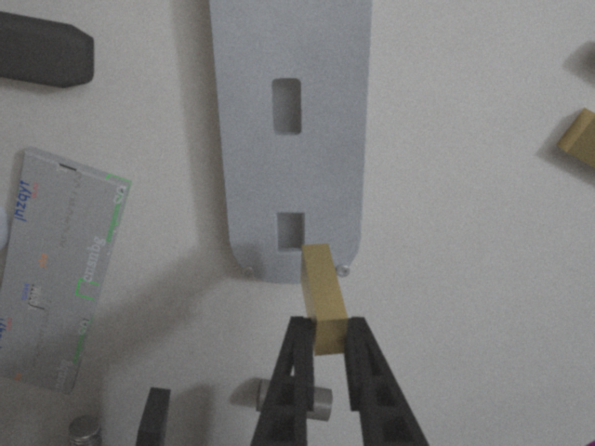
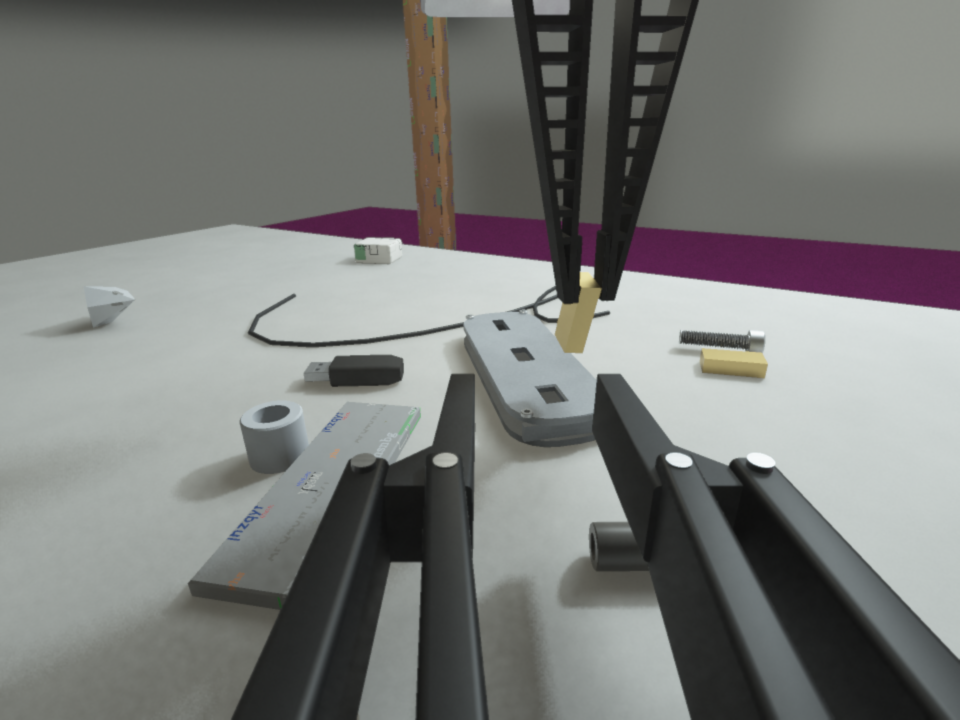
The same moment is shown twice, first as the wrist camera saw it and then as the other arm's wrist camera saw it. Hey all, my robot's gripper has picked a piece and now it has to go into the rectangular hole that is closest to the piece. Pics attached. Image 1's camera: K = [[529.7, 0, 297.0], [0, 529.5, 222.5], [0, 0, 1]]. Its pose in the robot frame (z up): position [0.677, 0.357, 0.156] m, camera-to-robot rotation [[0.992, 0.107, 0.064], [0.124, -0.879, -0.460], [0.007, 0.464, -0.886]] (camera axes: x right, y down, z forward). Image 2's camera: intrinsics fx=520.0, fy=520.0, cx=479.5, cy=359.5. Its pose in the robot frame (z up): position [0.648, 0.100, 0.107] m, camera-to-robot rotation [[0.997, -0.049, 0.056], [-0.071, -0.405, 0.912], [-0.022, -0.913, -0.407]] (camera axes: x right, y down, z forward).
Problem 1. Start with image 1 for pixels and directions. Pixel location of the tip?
(314, 261)

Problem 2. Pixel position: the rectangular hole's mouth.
(289, 234)

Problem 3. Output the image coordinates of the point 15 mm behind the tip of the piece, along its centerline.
(322, 301)

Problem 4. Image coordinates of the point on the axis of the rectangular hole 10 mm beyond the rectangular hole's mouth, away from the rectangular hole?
(289, 250)

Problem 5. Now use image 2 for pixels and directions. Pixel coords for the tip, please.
(568, 343)

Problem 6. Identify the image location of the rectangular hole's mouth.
(551, 393)

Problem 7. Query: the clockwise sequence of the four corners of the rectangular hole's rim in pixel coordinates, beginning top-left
(536, 387), (554, 384), (566, 400), (547, 402)

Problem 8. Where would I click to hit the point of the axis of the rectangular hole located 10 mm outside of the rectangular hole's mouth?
(551, 370)

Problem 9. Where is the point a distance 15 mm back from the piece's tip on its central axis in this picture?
(577, 308)

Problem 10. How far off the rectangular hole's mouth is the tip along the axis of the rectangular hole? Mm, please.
19.5 mm

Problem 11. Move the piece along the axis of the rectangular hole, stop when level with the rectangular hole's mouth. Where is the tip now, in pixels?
(565, 389)

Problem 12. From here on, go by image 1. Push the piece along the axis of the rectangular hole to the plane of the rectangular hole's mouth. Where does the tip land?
(311, 228)

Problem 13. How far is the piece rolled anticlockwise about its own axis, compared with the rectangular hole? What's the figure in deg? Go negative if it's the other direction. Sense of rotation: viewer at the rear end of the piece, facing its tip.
-2

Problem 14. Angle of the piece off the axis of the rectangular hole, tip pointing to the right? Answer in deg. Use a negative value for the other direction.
-7

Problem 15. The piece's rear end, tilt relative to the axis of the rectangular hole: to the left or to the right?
right

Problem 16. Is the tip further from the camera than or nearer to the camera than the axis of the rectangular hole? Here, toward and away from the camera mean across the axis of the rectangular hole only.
nearer

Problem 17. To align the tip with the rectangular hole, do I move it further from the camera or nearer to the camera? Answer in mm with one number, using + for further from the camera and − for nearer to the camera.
1.7

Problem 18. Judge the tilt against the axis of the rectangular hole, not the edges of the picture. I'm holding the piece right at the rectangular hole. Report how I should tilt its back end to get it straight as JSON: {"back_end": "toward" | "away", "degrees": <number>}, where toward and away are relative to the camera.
{"back_end": "toward", "degrees": 11}

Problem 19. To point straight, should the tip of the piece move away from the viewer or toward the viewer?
away
